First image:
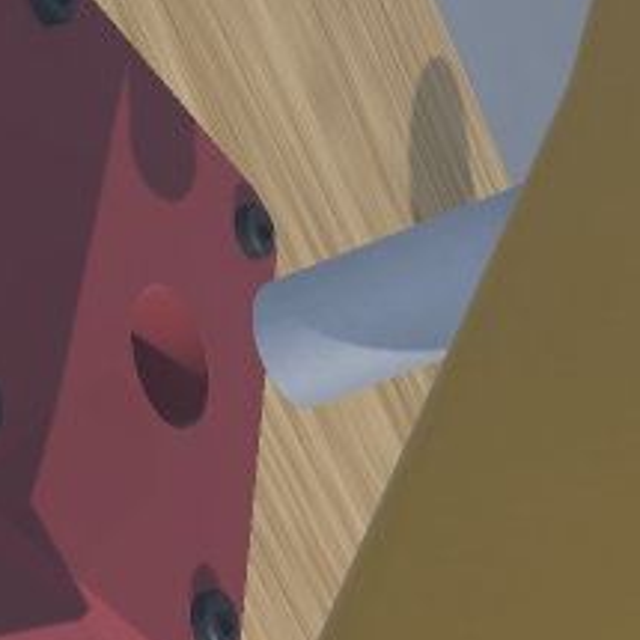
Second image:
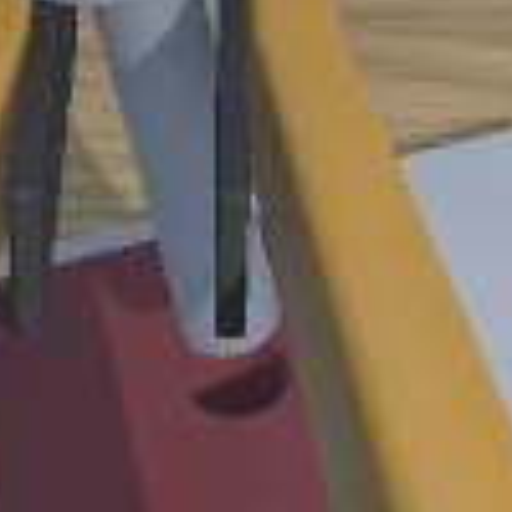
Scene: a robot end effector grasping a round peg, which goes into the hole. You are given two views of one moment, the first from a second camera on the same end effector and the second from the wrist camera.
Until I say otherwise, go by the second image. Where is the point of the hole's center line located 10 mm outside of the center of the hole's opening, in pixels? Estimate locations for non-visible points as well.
(229, 297)
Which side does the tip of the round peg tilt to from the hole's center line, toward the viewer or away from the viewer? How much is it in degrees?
Toward, 1°
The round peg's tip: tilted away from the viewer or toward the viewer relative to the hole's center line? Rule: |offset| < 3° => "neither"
neither
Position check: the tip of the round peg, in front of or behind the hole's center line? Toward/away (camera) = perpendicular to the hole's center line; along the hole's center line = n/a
In front
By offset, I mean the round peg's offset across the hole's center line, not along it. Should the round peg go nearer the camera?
No
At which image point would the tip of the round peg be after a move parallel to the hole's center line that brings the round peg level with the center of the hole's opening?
(238, 393)
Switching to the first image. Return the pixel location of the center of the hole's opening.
(170, 356)
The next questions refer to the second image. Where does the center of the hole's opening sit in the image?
(237, 375)
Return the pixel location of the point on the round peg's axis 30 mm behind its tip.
(162, 55)
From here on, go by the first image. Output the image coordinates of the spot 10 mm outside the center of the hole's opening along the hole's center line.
(303, 320)
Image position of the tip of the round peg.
(290, 344)
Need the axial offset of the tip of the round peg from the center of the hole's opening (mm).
9.5 mm
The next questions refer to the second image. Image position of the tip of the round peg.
(230, 319)
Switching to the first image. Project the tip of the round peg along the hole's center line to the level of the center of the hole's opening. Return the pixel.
(163, 379)
